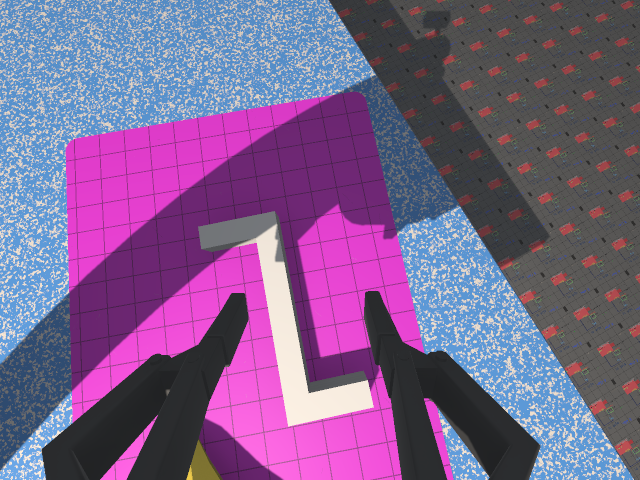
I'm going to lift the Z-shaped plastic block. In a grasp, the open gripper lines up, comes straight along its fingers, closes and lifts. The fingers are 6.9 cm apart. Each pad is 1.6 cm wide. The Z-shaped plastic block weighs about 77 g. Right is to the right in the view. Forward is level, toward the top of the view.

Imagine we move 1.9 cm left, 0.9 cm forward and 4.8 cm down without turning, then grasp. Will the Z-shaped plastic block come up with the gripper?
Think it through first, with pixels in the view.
Open fingertips: (241, 288) and (329, 287)
Their height above the table: 1.3 cm
Way in: clear.
The fingers overlap it by 1.2 cm from their tips.
Width at the pads: 2.1 cm
Once gripped, the pads press on it head-on.
Weight: about 77 g
Center of mass: (283, 310)
The pads can hold that.
Answer: Yes.

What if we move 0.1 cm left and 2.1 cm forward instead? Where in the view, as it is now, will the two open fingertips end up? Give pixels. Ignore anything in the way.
(247, 270) and (361, 268)

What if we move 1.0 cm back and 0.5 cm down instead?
(248, 322) and (363, 321)

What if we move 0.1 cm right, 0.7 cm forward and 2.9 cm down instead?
(260, 291) and (358, 290)

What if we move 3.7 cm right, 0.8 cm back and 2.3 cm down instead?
(311, 315) and (413, 314)

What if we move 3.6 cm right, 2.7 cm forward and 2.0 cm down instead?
(309, 262) and (411, 261)

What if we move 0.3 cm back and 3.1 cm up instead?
(227, 320) and (375, 319)

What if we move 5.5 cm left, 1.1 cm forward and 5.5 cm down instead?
(199, 286) and (284, 284)
